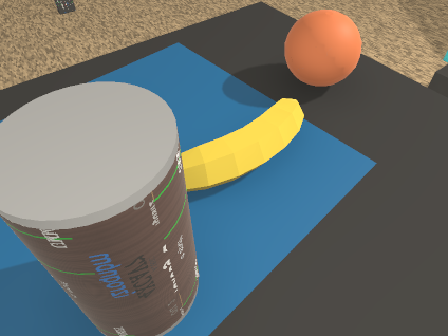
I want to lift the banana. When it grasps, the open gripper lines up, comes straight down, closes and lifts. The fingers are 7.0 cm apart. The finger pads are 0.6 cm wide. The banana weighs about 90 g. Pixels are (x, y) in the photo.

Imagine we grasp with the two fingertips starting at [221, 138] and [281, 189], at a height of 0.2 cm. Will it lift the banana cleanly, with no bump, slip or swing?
Yes.
